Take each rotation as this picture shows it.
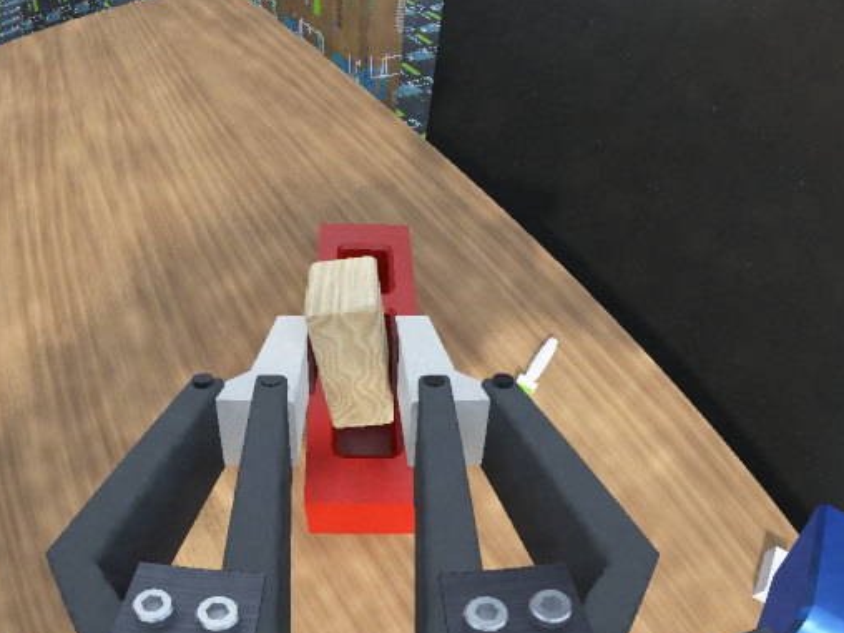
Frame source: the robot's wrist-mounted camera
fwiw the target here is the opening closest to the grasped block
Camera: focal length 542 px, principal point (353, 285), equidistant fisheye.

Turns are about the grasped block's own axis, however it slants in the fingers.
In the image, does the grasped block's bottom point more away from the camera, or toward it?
Away
